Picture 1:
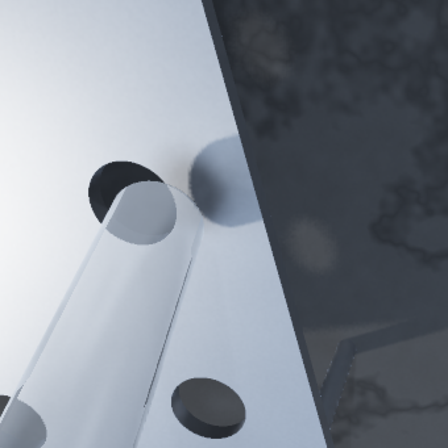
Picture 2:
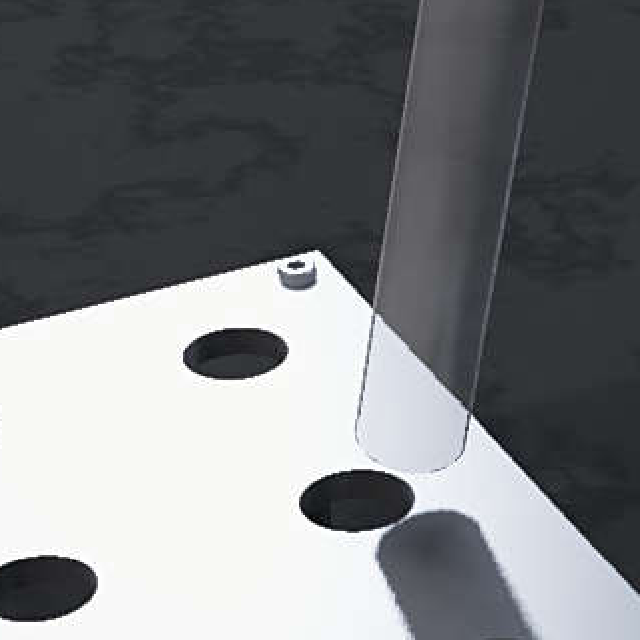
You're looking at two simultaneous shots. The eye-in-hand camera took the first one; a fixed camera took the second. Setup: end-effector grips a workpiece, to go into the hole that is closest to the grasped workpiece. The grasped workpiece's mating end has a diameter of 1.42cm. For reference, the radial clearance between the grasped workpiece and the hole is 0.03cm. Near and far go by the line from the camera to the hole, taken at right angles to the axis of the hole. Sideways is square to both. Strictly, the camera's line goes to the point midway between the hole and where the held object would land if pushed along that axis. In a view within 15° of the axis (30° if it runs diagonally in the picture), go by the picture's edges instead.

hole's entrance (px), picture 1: (132, 204)
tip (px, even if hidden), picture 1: (159, 219)
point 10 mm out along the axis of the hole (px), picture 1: (107, 226)
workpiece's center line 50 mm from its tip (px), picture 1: (76, 422)
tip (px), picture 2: (408, 444)
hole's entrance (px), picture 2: (356, 500)
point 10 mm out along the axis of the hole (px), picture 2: (352, 432)
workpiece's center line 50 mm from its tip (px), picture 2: (465, 100)
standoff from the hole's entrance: 6.7 mm
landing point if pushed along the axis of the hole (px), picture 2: (410, 489)
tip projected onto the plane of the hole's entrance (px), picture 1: (174, 204)
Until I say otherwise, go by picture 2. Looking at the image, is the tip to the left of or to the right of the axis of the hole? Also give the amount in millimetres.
right, 6.9 mm
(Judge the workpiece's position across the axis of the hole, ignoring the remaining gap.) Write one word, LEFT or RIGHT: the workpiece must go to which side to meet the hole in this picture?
LEFT
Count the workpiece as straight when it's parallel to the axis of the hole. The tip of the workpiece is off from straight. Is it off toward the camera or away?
away
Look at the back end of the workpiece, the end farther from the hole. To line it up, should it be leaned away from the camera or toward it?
Away
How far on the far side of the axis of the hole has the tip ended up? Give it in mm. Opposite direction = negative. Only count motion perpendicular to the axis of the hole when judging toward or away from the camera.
1.8
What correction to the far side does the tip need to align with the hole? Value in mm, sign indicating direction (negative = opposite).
-1.8
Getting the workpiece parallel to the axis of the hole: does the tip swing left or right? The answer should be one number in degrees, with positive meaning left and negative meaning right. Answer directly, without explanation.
-10
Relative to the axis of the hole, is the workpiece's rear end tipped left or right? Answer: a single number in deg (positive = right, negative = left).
10
